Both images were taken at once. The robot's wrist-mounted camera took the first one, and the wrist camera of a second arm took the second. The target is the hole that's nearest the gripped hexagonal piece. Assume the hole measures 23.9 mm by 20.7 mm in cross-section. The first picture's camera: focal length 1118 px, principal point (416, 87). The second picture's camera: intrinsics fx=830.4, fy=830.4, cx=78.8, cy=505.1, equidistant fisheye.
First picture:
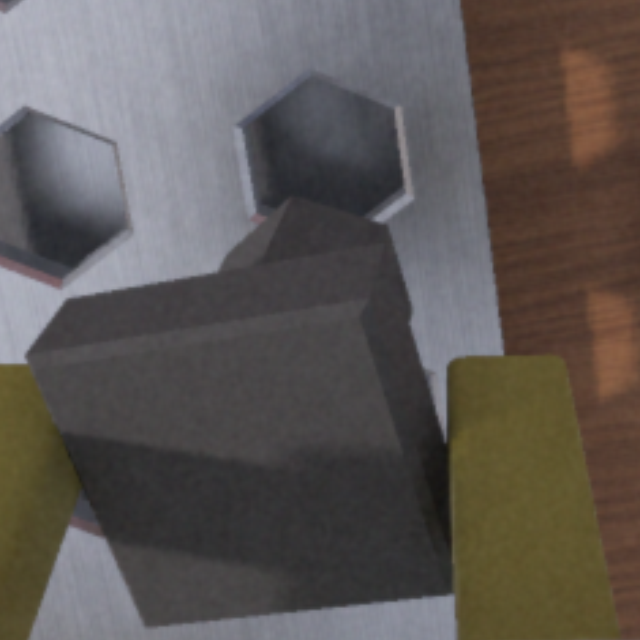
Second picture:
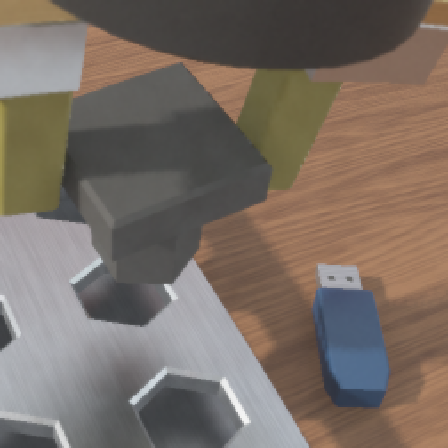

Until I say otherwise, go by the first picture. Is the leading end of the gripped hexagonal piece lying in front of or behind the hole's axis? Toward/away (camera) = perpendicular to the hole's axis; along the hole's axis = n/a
behind
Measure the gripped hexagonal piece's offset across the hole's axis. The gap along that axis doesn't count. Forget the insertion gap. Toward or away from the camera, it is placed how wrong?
Too far away from the camera
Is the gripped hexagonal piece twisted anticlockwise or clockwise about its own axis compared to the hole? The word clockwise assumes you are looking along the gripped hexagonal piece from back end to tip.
anticlockwise
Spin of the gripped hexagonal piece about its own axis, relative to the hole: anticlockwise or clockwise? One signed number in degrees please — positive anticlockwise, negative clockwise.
7
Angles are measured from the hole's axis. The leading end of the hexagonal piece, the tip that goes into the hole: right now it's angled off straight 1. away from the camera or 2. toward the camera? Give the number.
2
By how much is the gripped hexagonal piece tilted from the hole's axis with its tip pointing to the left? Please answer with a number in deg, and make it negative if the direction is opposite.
-4
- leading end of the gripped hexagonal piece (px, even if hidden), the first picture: (321, 278)
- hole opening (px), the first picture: (323, 163)
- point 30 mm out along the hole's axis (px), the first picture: (301, 234)
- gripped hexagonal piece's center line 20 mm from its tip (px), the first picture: (283, 381)
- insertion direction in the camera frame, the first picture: [0.00, -0.19, 0.98]
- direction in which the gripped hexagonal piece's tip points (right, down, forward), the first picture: [0.12, -0.37, 0.92]
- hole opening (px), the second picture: (123, 289)
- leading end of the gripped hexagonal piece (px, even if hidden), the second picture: (145, 247)
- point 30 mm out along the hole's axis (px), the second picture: (133, 190)
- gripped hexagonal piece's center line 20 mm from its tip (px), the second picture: (147, 187)
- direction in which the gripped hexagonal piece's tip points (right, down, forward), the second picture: [0.04, 0.32, 0.95]
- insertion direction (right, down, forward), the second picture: [-0.03, 0.51, 0.86]
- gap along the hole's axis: 2.06 cm
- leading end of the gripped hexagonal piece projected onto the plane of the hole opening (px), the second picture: (137, 313)
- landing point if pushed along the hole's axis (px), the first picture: (333, 223)
